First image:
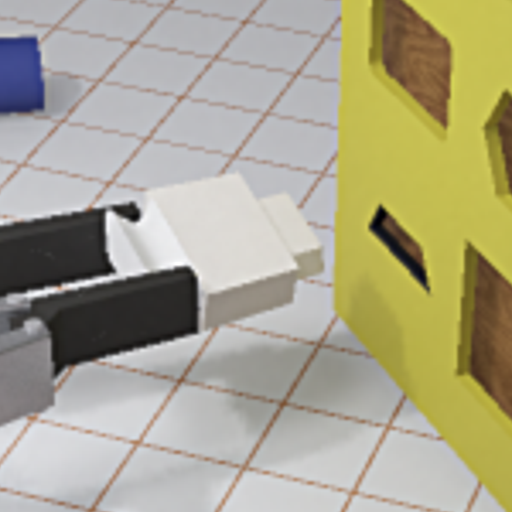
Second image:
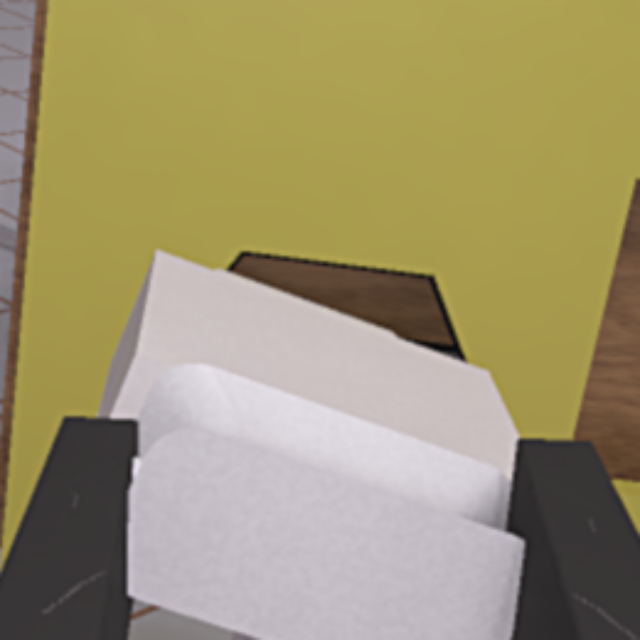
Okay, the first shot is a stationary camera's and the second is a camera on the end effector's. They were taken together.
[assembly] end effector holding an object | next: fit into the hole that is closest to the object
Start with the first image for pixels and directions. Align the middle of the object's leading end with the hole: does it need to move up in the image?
no
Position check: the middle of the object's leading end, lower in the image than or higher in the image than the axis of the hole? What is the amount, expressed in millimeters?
higher, 10.9 mm
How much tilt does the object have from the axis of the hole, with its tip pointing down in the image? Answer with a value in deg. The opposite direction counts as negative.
-1.2
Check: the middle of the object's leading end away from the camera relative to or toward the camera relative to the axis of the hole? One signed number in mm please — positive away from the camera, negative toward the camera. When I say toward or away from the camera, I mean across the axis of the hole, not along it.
1.0
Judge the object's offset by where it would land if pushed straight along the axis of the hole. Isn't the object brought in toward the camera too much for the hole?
No
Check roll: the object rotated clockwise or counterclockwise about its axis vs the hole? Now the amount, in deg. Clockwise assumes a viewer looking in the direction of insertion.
clockwise, 14.3°
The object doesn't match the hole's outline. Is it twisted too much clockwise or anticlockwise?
clockwise
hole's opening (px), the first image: [399, 243]
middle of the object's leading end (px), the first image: [303, 227]
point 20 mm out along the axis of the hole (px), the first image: [338, 257]
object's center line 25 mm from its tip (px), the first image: [225, 247]
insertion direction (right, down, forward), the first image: [0.88, -0.23, 0.42]
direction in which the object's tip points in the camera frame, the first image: [0.87, -0.25, 0.43]
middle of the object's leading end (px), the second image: [295, 323]
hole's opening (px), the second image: [331, 305]
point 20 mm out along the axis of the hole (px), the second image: [338, 365]
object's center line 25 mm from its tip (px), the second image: [306, 419]
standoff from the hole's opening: 28.1 mm
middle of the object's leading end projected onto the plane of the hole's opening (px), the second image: [289, 243]
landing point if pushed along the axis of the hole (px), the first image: [389, 207]
